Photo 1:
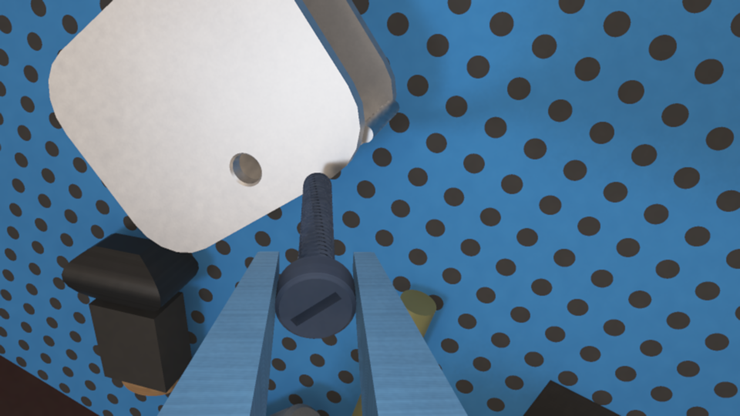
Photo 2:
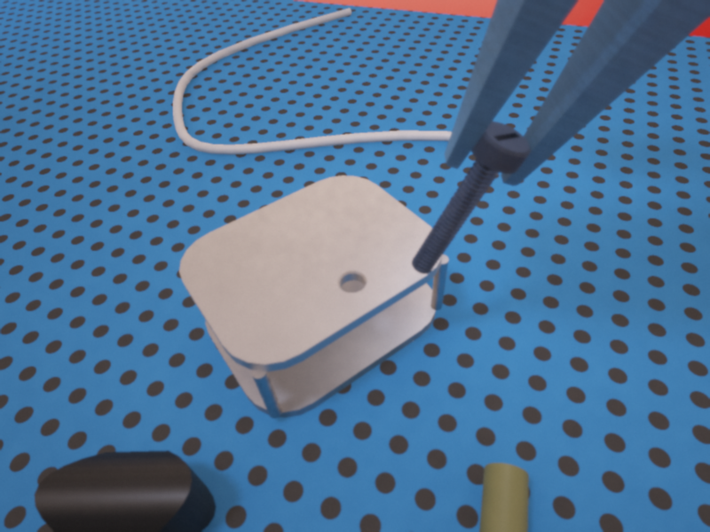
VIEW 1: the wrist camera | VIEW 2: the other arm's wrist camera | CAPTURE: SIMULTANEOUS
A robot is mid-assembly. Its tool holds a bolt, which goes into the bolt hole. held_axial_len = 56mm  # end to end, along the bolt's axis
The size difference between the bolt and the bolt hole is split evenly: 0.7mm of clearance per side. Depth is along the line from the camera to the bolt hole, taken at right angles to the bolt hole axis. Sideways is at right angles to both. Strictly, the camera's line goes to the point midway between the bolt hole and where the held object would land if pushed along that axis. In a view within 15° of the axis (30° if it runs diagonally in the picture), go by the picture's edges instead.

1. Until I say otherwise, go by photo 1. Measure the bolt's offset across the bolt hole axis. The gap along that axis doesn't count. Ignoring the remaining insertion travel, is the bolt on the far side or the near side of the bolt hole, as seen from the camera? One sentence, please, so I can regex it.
It is on the near side.
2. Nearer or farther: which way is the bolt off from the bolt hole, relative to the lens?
Nearer
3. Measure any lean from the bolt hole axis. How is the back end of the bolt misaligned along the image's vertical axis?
Tilted down
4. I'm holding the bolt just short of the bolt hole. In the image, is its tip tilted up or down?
Up
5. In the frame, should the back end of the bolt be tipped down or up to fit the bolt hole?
up
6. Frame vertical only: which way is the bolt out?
Toward the bottom
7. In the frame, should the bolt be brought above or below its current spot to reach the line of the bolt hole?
Above
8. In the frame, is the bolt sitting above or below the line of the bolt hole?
Below
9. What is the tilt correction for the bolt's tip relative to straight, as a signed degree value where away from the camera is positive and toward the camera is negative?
-15°
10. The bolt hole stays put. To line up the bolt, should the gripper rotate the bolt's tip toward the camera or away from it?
Rotate the tip 15° toward the camera.
